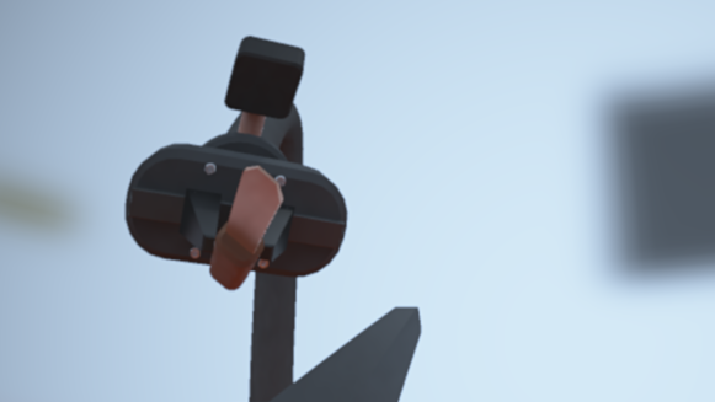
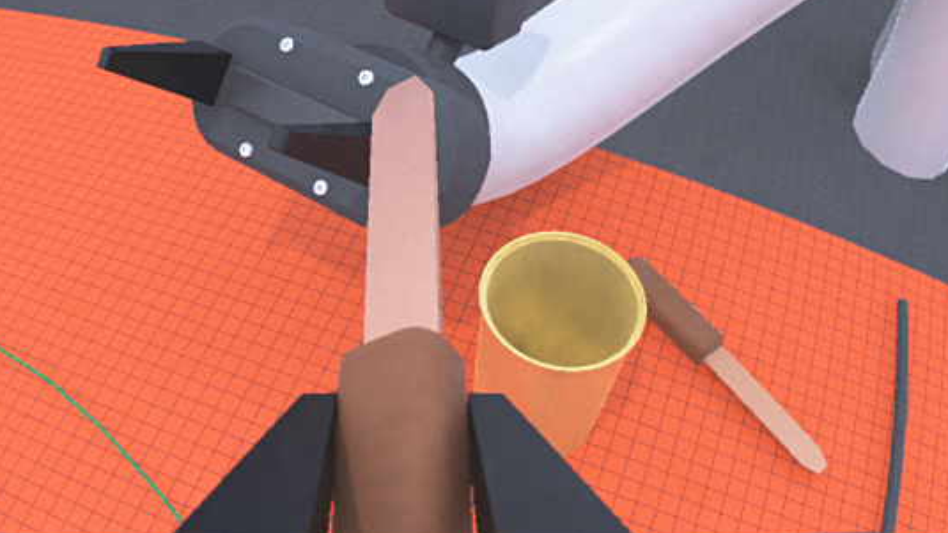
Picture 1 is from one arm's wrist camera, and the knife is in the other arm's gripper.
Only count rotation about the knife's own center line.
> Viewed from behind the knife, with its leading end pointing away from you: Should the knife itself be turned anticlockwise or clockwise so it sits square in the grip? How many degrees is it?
Clockwise, 31 deg
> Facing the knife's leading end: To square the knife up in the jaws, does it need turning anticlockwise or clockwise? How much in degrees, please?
Anticlockwise, 31 deg
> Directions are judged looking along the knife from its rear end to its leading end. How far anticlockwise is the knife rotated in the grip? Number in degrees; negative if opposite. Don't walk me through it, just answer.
31
